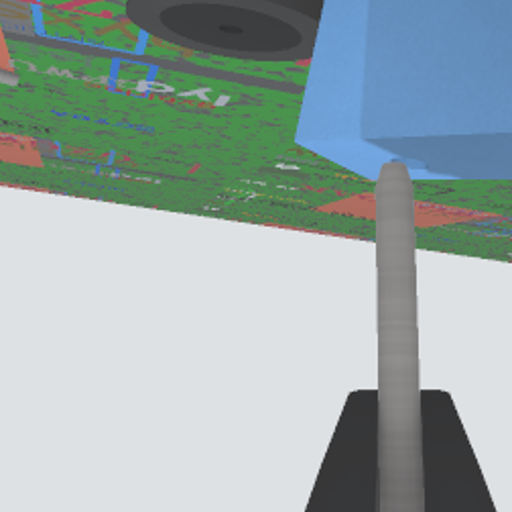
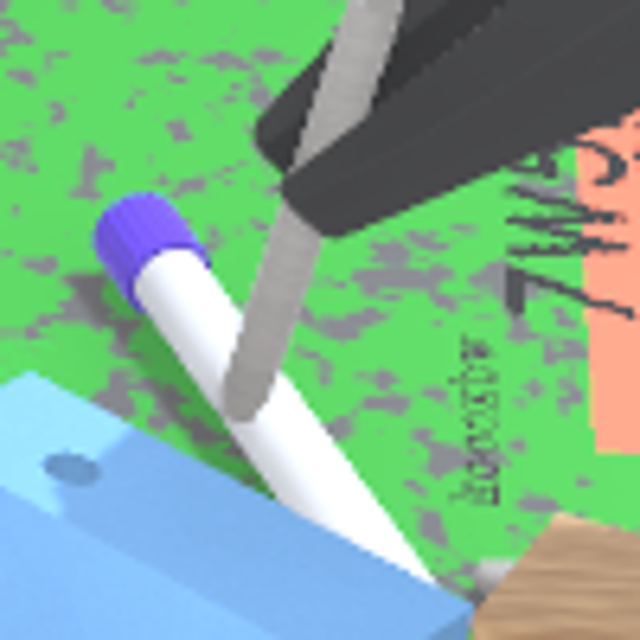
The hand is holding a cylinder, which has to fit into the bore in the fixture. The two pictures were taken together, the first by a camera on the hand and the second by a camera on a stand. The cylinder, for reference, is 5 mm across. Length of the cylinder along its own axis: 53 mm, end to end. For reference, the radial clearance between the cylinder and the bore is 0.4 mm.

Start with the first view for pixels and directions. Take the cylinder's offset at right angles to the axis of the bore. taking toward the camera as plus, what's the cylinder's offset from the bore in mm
+17.2 mm
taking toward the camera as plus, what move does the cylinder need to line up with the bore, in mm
-17.2 mm
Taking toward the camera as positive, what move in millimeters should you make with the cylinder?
-17.2 mm
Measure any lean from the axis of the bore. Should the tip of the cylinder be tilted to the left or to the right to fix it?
The tip should be tilted to the right.
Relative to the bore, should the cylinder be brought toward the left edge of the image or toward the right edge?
It should be brought toward the right edge.
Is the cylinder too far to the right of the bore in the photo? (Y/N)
N
